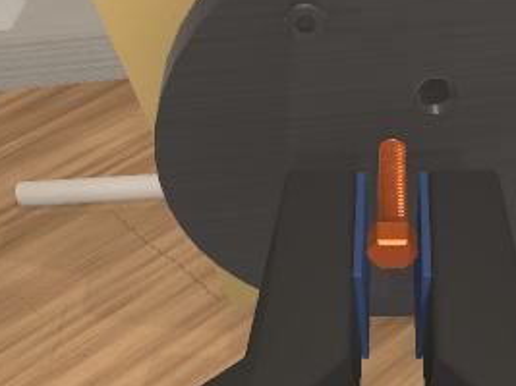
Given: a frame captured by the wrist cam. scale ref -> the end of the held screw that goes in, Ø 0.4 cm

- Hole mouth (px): (435, 96)
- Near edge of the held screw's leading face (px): (389, 138)
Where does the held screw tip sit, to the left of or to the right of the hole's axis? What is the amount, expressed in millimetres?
7.3 mm left
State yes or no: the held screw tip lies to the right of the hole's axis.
No
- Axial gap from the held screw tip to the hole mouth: 2.2 mm
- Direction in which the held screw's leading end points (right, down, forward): [0.00, -0.85, 0.53]
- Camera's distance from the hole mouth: 8.6 cm
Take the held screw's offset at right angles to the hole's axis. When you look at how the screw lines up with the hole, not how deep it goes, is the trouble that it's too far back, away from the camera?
Yes
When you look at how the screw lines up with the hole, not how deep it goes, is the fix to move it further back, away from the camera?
No
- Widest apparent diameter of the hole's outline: 35 px
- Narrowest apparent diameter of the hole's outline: 27 px
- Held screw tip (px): (392, 148)
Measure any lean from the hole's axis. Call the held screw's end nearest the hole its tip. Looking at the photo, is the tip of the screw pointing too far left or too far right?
It's pointing too far right.
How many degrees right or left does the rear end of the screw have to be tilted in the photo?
7° right.
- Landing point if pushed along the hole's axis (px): (390, 137)
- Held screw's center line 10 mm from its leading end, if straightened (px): (400, 201)
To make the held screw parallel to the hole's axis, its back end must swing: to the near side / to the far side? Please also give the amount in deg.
1° to the near side
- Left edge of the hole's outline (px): (417, 99)
